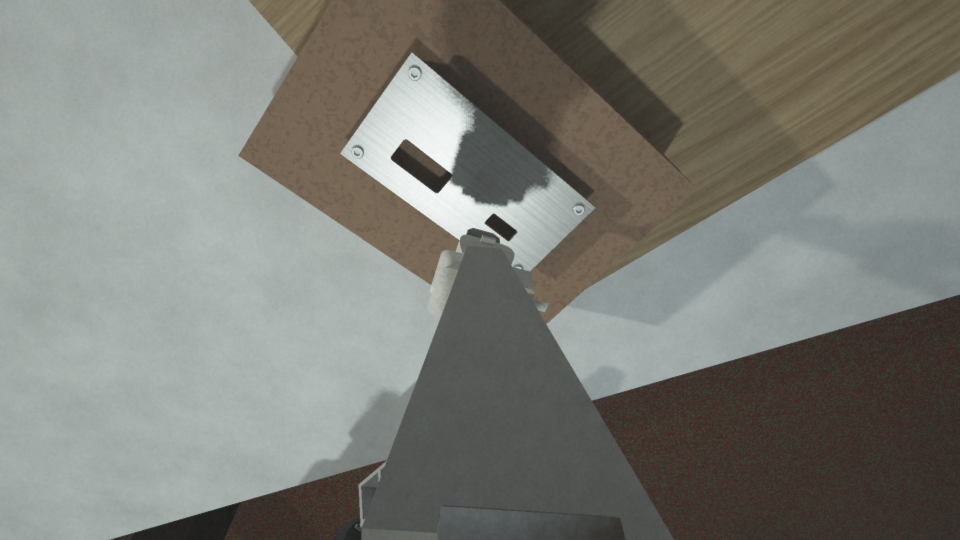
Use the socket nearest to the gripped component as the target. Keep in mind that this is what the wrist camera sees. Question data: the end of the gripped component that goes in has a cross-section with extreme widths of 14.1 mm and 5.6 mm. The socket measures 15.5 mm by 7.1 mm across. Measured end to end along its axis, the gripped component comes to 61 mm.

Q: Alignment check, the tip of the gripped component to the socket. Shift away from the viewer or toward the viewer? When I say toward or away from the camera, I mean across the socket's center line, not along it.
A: Away

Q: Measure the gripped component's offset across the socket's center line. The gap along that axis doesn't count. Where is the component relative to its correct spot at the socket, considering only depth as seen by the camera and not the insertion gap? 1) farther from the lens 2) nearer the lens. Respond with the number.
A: 2

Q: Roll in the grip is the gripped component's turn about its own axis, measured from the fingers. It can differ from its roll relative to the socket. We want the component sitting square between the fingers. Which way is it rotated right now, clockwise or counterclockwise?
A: Right now it's rotated clockwise, by 11°.

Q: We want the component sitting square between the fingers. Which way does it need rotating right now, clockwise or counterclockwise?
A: It needs rotating counterclockwise, by 11°.

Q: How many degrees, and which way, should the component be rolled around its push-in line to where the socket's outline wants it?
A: 23° clockwise.

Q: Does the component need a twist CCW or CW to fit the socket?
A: It needs a 23° twist CW.
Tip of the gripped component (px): (482, 234)
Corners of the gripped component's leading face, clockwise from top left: (472, 227), (493, 233), (491, 240), (470, 234)
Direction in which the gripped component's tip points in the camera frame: [0.02, -0.54, 0.84]
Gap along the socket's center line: 2.10 cm
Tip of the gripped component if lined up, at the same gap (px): (502, 249)
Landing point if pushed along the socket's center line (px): (481, 213)
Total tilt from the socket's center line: 2°
